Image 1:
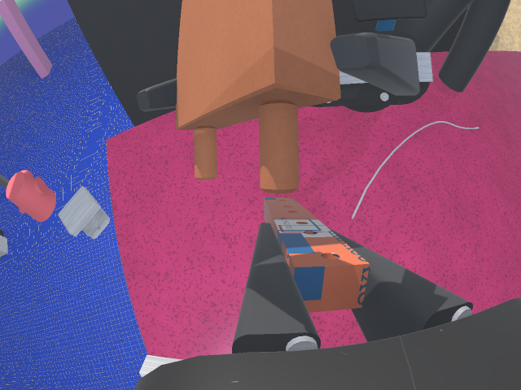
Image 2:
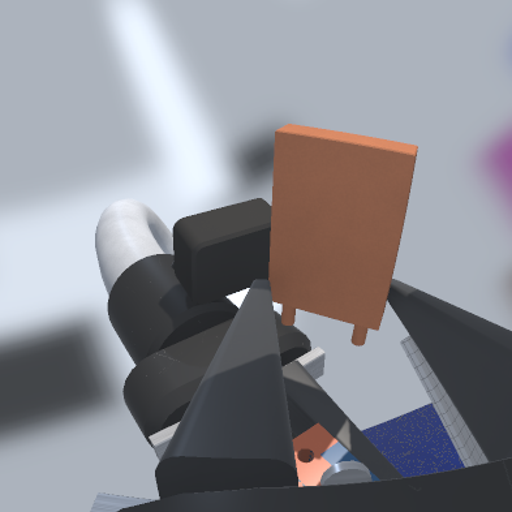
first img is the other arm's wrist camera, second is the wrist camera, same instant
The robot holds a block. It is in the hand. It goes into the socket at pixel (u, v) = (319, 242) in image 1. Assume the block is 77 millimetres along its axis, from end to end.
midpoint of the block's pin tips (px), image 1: (233, 183)
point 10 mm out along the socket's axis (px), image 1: (321, 216)
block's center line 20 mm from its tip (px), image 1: (231, 79)
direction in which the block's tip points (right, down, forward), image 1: [0.02, 0.99, 0.14]
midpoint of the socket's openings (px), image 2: (332, 481)
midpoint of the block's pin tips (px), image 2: (322, 332)
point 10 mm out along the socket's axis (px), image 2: (335, 469)
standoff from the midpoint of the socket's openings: 25.3 mm
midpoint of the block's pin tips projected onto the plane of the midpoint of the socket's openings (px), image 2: (316, 374)
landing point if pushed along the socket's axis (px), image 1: (233, 302)
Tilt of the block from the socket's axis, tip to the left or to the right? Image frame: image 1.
right
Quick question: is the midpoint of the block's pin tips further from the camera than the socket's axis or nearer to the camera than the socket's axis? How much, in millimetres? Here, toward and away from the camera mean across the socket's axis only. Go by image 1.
46.9 mm nearer
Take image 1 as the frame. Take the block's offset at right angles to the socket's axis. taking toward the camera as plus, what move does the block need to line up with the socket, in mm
-46.9 mm
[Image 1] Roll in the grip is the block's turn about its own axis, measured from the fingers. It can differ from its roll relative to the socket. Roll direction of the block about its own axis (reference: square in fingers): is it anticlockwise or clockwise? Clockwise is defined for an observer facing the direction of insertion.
clockwise
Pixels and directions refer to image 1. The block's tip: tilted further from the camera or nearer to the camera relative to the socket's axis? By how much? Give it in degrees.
1° further
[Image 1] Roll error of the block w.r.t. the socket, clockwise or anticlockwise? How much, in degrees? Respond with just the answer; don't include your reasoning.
30° anticlockwise
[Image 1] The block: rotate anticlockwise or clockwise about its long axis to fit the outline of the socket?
clockwise
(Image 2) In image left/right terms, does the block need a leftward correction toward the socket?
No
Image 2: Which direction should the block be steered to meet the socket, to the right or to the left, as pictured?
It should be steered to the right.
